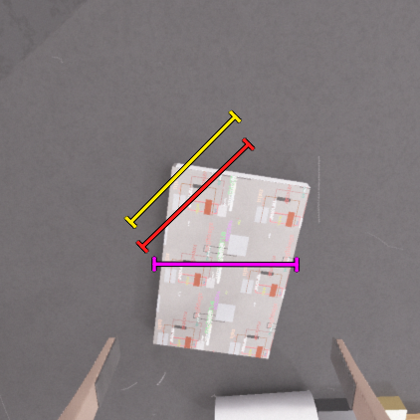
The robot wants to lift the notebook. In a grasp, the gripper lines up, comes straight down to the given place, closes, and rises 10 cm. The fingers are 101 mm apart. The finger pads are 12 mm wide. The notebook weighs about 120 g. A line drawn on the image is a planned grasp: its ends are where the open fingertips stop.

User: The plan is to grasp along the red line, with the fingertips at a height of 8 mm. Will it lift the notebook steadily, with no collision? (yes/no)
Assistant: no
